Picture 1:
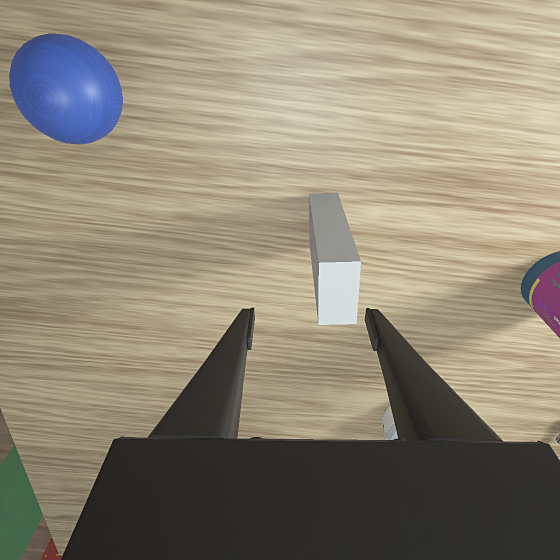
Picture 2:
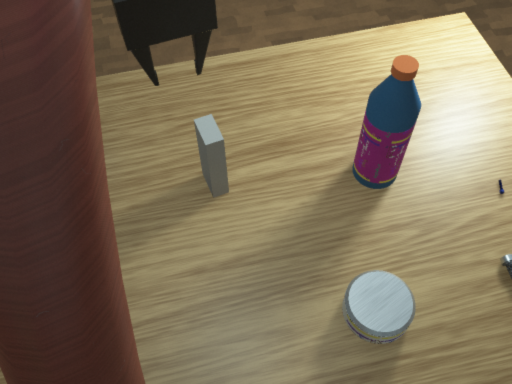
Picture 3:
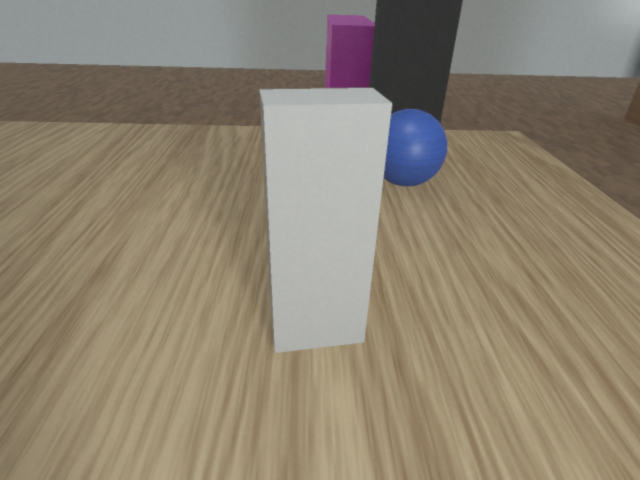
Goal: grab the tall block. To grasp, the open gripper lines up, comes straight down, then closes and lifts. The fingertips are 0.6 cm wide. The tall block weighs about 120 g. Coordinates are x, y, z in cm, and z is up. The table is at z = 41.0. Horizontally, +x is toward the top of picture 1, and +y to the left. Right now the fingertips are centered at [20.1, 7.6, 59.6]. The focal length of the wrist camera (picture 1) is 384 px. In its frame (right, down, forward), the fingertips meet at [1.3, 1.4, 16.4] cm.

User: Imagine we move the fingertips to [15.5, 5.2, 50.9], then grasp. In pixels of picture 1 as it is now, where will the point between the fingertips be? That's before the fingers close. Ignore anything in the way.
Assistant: [335, 291]

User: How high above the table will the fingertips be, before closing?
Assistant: 9.9 cm

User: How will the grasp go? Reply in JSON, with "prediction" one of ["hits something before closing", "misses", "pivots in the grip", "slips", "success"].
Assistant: {"prediction": "success"}

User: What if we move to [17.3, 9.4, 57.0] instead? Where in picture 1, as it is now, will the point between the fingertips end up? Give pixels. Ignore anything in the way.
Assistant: [270, 327]

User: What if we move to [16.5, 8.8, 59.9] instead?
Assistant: [281, 379]

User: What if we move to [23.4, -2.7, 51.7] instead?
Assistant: [490, 183]

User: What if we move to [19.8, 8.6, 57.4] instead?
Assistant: [287, 291]

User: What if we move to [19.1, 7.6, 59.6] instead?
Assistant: [308, 331]

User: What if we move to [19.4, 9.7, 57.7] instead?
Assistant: [263, 300]

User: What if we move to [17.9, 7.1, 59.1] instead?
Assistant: [318, 344]
